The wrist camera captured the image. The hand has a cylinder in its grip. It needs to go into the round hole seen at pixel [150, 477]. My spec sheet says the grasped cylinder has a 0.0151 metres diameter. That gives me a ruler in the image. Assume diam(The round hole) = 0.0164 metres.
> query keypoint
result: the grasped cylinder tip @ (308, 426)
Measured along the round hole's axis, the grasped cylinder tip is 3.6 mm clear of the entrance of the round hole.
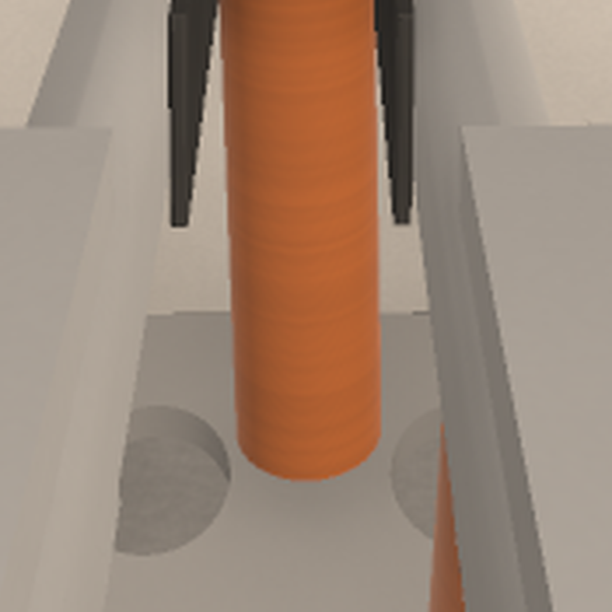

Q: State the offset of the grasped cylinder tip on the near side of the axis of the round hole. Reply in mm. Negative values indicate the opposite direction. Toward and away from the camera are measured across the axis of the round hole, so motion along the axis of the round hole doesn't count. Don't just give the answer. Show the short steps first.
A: Leading end at (308, 426), round hole at (150, 477)
Gap along the axis ≈ 3.6 mm
Pushed straight in, it lands at (308, 448)
Its miss has a component of 16.8 px to the far side
Scale that way ≈ 8.99 px/mm
Offset = 16.8 / 8.99 = 1.9 mm
Final answer: -1.9

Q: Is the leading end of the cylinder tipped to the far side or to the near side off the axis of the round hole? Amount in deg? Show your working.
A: If it were straight, the cylinder would be seen about 35° from end-on
It's seen about 51° from end-on
Its rear end leans 51 - 35 = 16° to the far side, so its leading end points to the near side
Final answer: Near side, 16°
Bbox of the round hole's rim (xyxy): [70, 406, 229, 555]
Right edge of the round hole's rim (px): (230, 471)
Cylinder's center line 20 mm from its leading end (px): (304, 256)
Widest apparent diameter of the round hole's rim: 163 px
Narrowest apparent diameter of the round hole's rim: 145 px
